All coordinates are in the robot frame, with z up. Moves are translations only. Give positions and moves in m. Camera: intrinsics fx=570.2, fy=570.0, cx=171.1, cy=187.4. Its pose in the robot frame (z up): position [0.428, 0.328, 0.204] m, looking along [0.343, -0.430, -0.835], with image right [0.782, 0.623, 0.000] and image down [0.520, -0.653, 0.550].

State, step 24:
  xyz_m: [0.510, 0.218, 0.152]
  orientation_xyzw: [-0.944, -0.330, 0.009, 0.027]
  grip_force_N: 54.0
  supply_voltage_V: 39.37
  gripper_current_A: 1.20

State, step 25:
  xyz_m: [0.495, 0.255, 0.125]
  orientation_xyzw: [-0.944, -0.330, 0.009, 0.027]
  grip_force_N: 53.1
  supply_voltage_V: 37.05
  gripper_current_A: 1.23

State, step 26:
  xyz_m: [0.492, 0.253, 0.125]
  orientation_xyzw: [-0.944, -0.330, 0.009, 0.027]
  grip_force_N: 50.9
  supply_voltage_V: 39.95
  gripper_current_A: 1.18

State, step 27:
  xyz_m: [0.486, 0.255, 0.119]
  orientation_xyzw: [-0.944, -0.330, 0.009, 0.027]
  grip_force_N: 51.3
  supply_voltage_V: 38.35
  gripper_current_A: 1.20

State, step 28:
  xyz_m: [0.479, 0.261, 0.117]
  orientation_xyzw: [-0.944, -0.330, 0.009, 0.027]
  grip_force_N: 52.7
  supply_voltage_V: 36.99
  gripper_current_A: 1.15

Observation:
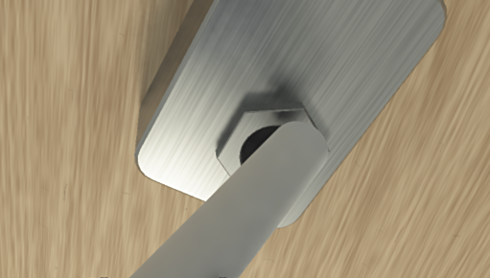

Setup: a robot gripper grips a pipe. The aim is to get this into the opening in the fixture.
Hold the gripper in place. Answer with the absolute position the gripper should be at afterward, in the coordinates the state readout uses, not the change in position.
[0.479, 0.261, 0.117]
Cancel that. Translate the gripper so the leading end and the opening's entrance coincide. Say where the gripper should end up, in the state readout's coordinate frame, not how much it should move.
[0.481, 0.250, 0.105]
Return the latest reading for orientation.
[-0.944, -0.330, 0.009, 0.027]
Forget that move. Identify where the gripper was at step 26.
[0.492, 0.253, 0.125]
